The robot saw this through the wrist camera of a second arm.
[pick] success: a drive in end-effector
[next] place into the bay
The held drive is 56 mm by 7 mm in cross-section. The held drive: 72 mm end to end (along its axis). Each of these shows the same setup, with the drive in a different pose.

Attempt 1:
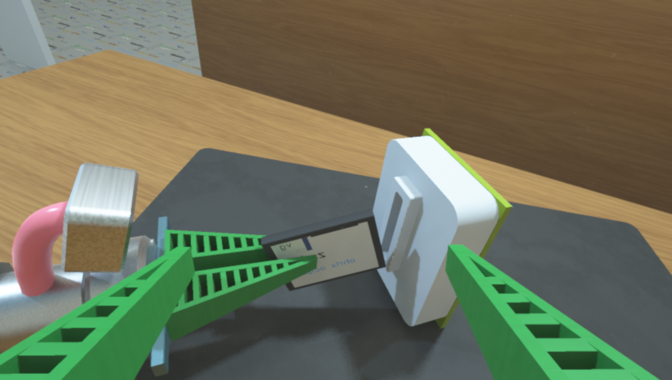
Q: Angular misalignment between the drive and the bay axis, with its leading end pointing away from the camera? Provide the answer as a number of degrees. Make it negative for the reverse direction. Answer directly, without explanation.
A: -22
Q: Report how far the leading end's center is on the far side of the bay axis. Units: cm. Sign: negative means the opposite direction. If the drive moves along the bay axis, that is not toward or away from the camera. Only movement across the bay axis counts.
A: -0.4
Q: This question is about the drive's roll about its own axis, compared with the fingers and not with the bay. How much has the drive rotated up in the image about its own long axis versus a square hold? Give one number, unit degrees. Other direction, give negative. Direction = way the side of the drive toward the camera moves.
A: 2
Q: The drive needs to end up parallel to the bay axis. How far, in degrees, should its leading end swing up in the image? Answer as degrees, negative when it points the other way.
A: -3
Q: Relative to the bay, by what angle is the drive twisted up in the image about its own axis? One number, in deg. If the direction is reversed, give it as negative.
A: 0
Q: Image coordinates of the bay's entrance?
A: (390, 227)
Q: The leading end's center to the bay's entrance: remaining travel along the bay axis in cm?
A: 1.2 cm

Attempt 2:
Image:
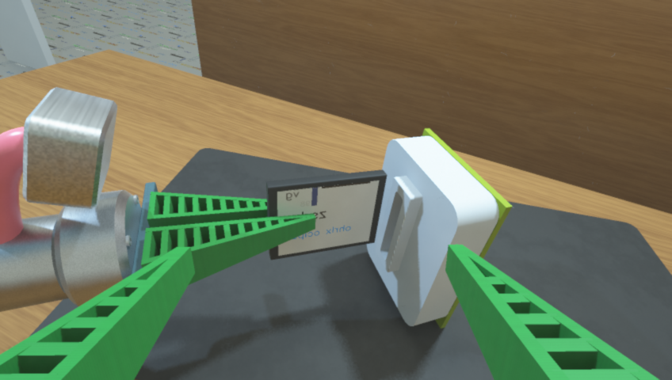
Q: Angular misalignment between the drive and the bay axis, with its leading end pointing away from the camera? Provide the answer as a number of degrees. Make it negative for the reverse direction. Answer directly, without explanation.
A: -1
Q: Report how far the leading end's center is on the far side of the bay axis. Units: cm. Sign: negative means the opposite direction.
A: -1.0
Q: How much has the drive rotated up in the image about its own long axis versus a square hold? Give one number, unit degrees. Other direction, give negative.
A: 0
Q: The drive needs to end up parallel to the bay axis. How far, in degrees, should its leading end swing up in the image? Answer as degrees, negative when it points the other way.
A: 2
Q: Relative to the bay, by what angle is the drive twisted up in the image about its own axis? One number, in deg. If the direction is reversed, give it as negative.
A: 5
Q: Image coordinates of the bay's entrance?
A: (390, 227)
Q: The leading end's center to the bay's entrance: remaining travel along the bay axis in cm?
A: 1.1 cm
